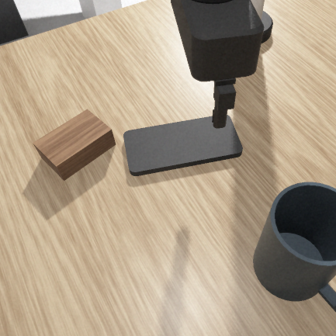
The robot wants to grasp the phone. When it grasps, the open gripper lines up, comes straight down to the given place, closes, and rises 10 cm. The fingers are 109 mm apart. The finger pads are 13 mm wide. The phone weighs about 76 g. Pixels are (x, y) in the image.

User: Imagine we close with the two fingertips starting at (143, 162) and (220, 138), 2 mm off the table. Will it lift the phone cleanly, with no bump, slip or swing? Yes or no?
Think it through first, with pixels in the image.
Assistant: Way in: a finger hits the phone at (141, 155).
Answer: No
